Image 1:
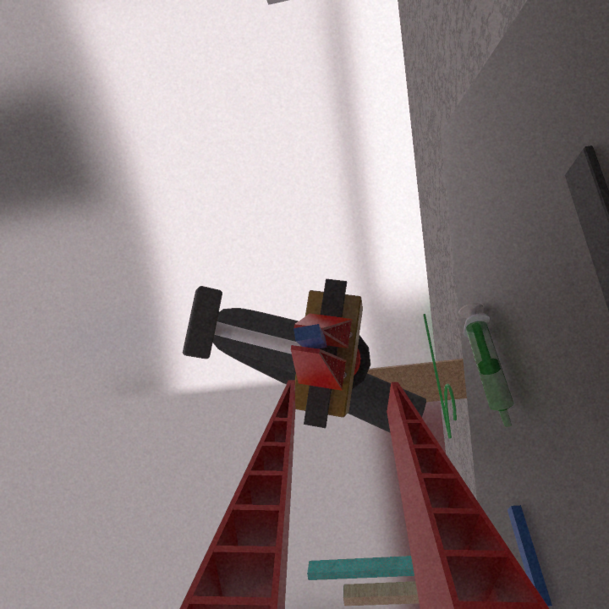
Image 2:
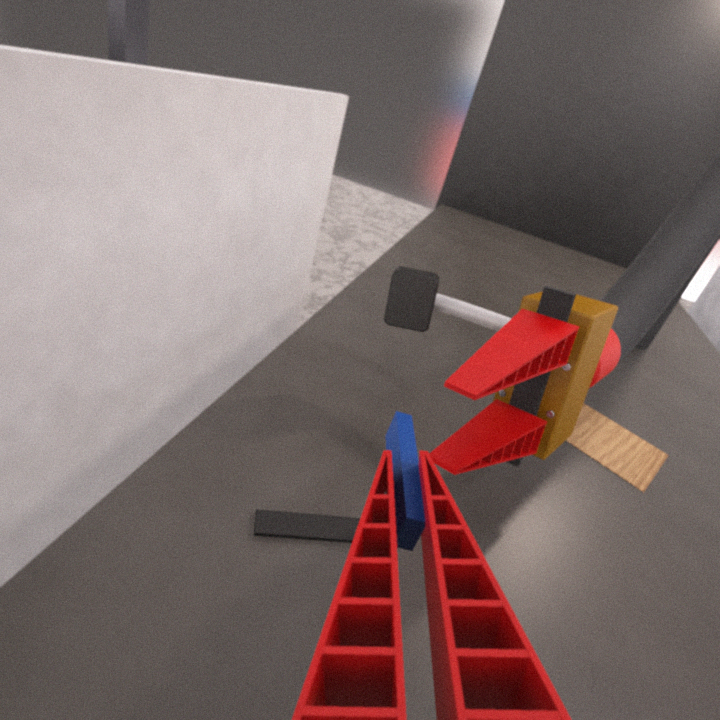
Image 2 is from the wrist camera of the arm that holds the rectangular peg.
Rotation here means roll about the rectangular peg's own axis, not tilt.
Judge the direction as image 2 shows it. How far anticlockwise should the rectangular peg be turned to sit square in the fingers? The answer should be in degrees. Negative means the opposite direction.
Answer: 18.1
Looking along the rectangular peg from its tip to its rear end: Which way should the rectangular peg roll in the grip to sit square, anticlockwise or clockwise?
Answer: Clockwise
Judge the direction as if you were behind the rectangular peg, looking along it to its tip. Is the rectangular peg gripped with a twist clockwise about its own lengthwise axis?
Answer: Yes
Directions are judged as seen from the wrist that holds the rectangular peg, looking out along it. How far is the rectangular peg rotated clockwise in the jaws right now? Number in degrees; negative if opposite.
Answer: 18.1
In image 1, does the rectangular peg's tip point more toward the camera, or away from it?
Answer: Toward
